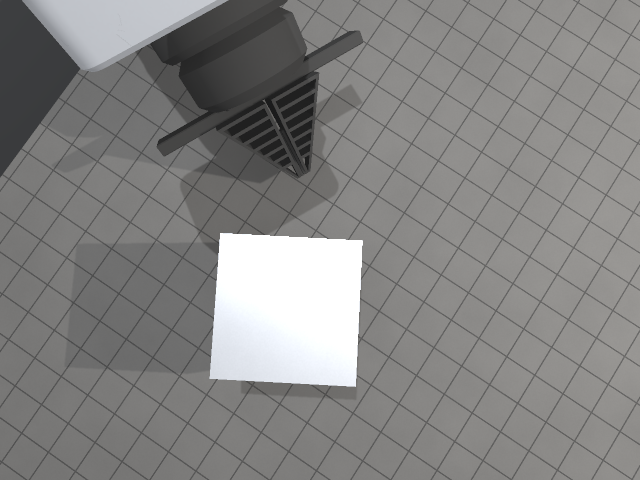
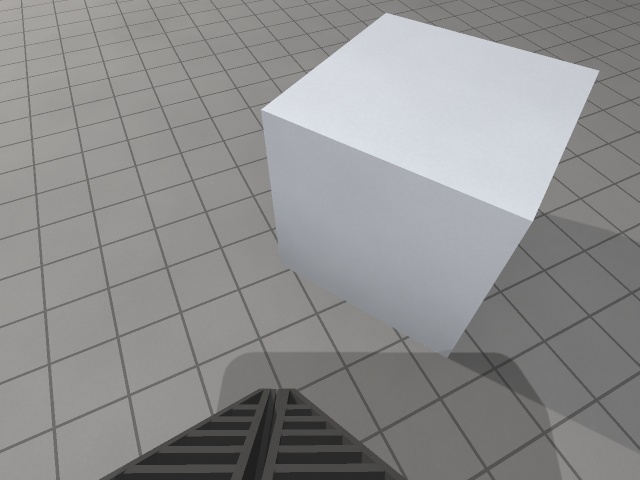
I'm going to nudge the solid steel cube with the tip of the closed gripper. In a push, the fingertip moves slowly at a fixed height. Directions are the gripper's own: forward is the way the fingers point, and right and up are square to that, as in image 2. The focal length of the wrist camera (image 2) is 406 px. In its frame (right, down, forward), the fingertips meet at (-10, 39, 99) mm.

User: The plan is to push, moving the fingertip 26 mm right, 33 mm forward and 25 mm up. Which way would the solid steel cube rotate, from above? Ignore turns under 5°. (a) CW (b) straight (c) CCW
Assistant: b

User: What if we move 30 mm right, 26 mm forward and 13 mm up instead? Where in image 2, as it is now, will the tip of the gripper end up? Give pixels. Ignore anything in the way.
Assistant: (383, 306)
